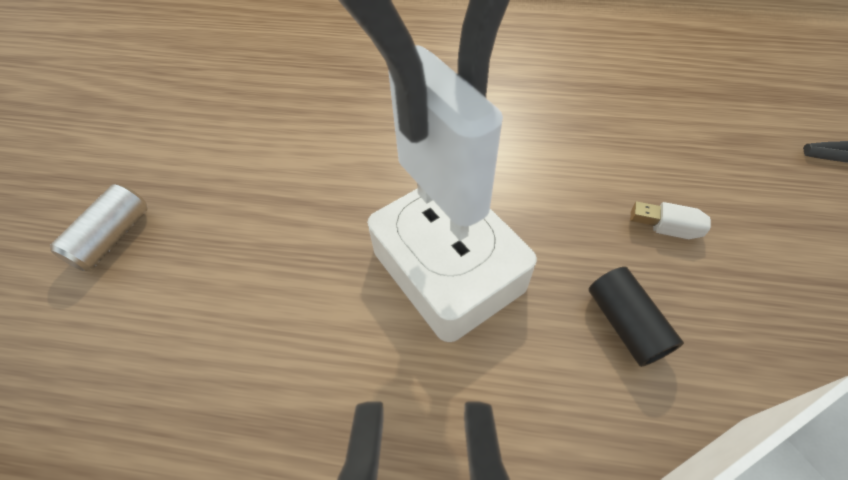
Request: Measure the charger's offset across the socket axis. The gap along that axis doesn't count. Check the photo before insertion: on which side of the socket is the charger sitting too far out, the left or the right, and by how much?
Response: The left, 1.3 mm
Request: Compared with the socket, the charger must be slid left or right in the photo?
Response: Right
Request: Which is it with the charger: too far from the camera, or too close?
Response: Too close to the camera, 6.8 mm.
